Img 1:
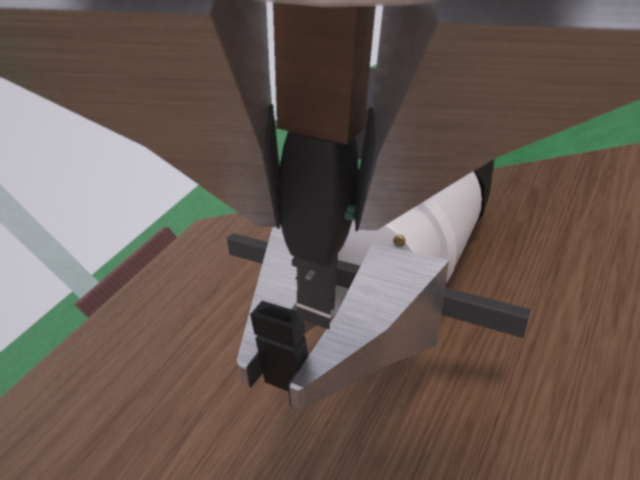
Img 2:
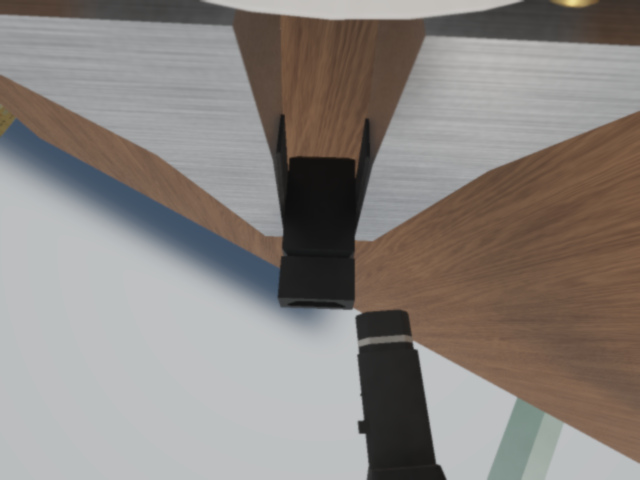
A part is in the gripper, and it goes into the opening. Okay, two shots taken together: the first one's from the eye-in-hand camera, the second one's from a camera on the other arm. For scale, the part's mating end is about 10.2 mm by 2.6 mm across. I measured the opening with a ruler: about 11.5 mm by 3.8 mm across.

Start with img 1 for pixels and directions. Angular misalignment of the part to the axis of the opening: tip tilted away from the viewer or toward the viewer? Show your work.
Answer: Tip at (314, 320)
50 mm back along its center line: (319, 157)
If it were straight, that would be at (297, 153)
The difference has a component of 6.0 px toward the viewer
At about 1.87 px/mm, that's 6.0 / 1.87 = 3.2 mm
Its rear end leans asin(3.2 / 50) = 4° that way, so its tip points away from the viewer
Answer: Away
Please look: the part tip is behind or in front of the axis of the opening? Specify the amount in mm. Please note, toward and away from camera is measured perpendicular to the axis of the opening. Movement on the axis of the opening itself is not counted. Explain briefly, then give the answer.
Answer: Img 1: tip at (314, 320), opening at (276, 313)
Img 2: tip at (382, 312), opening at (316, 304)
Let g be the gap along the axis, d the offset away from img 1's camera, and s the offset to the right in img 1
s ≈ 10.6 mm
In img 1 it looks -4.0 mm out along the axis: 0.73 g + 0.68 d - 0.04 s = -4.0
In img 2 it looks 1.0 mm out along the axis: 0.96 g - 0.22 d - 0.16 s = 1.0
Solving: g = 1.3 mm, d = -6.6 mm
Answer: In front, 6.6 mm
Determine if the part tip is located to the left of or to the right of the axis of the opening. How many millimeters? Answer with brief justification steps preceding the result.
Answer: Tip at (314, 320), opening at (276, 313)
Gap along the axis ≈ 1.2 mm
Pushed straight in, it lands at (315, 324)
Its miss has a component of 37.0 px to the right
Scale that way ≈ 3.48 px/mm
Offset = 37.0 / 3.48 = 10.6 mm
Answer: Right, 10.6 mm
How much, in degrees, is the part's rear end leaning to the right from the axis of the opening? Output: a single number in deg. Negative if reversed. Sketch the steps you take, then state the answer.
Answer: Tip at (314, 320)
50 mm back along its center line: (319, 157)
If it were straight, that would be at (297, 153)
The difference has a component of 20.8 px to the right
At about 4.68 px/mm, that's 20.8 / 4.68 = 4.4 mm
Its rear end leans asin(4.4 / 50) = 5° that way, so its tip points to the left
Answer: +5
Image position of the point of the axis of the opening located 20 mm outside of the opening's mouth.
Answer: (266, 258)
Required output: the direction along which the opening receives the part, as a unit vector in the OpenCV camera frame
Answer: [0.07, 0.83, 0.56]
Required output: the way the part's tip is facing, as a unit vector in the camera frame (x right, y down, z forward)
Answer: [-0.03, 0.80, 0.60]
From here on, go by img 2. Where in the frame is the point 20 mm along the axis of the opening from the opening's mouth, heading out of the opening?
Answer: (311, 416)
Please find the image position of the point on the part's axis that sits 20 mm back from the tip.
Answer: (397, 427)
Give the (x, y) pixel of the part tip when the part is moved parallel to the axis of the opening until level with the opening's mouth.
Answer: (382, 305)
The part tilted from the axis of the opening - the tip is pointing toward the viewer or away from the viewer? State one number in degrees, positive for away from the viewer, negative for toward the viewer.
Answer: 0
